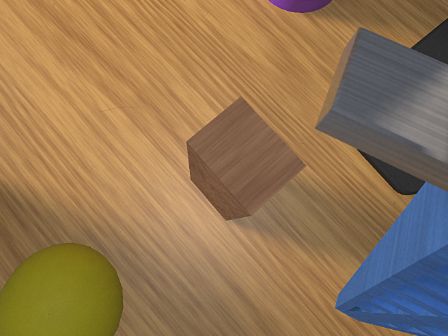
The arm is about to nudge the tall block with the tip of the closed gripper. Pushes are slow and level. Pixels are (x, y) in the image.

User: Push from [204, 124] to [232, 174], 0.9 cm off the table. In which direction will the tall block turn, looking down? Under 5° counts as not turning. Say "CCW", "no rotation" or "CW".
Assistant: CW
